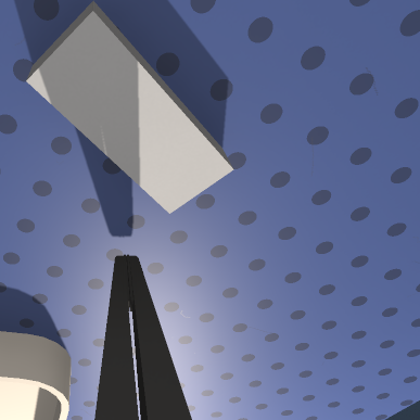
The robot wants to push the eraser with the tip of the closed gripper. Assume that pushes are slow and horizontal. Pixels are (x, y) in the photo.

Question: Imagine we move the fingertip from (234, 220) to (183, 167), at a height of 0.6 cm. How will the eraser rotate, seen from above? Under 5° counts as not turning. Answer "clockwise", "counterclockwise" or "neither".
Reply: neither
